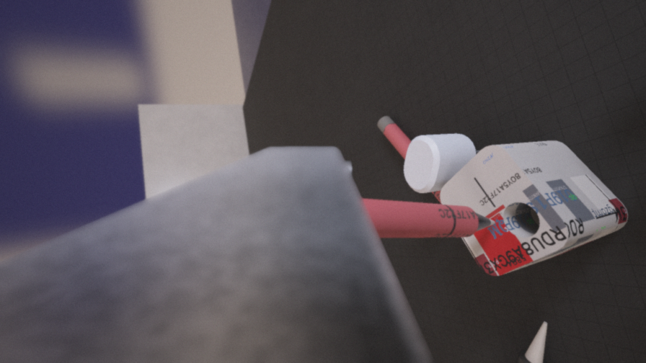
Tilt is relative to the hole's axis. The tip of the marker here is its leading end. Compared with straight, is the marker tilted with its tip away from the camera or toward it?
It's tilted with its tip away from the camera.
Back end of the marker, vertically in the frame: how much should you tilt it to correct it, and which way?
9°, down
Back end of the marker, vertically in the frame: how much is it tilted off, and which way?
9°, up
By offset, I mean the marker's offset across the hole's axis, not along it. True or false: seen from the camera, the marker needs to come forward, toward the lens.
True
